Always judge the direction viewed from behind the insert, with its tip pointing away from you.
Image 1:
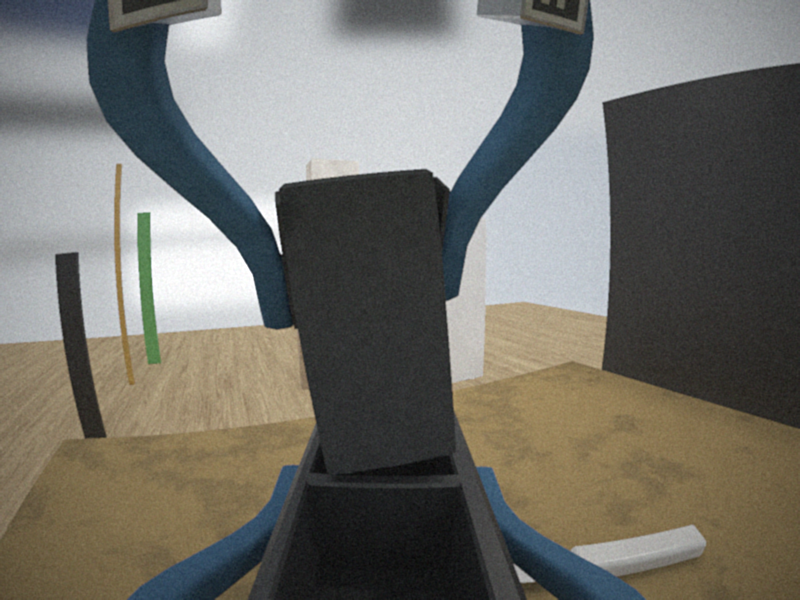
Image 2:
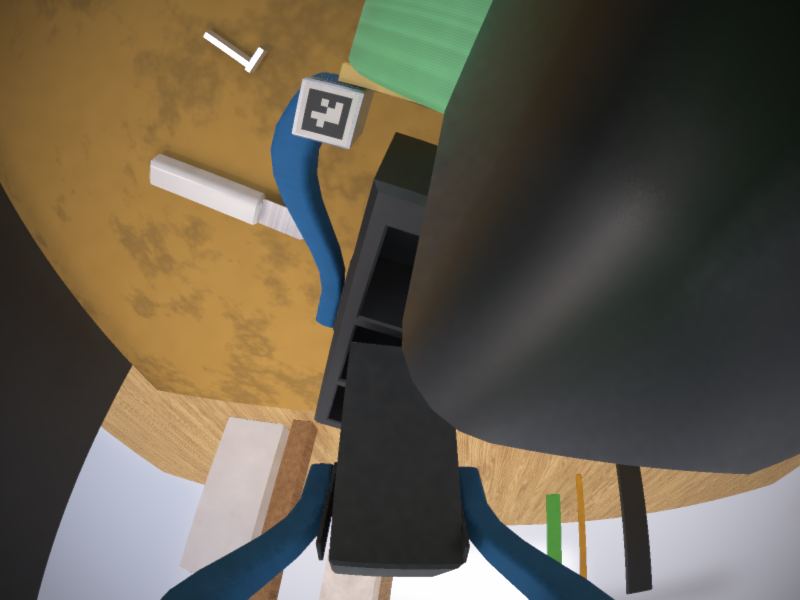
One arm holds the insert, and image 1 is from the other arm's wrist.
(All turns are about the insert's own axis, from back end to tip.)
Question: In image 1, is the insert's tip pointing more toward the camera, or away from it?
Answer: away
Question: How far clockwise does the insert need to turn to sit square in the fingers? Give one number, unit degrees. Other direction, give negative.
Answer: -7
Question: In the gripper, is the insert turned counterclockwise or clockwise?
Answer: clockwise
